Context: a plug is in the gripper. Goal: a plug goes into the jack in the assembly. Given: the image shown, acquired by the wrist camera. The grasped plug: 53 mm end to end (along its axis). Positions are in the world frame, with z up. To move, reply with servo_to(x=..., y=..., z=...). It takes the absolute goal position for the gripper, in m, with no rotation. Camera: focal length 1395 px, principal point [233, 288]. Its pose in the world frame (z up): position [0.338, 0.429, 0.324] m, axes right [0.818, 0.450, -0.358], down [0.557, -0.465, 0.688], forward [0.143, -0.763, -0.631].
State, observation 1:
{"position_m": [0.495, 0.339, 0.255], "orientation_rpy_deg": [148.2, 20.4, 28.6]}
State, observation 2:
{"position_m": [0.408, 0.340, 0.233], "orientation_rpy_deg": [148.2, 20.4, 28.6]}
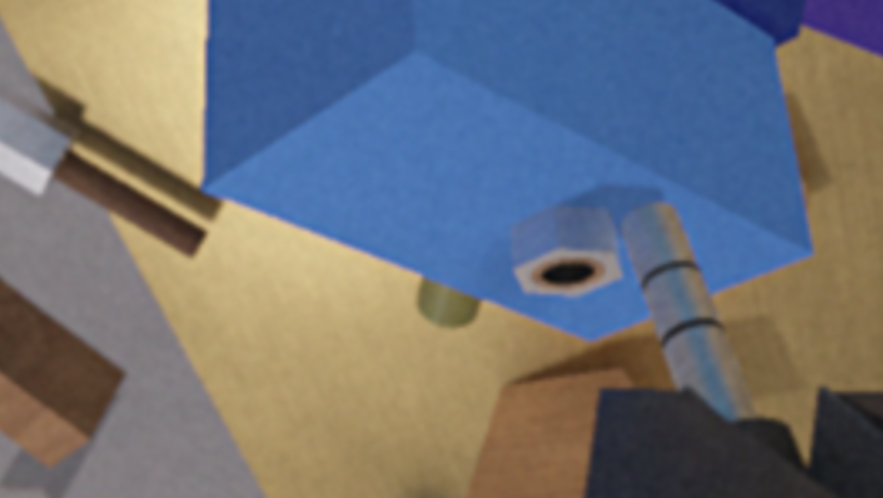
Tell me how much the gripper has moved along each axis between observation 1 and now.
[-0.087, 0.001, -0.022]
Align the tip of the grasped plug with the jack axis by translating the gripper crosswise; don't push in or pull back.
servo_to(x=0.413, y=0.319, z=0.228)
